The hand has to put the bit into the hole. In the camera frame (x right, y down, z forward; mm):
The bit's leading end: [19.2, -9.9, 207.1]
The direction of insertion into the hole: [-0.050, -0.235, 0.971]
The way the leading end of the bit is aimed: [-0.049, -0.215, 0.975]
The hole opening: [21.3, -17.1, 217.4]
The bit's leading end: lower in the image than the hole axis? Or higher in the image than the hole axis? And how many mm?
Lower, 4.5 mm
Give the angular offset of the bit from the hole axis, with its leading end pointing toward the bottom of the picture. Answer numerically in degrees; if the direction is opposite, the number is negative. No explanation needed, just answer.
1
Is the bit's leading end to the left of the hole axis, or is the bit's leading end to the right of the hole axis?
Left
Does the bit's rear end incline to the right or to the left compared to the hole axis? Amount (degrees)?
0°
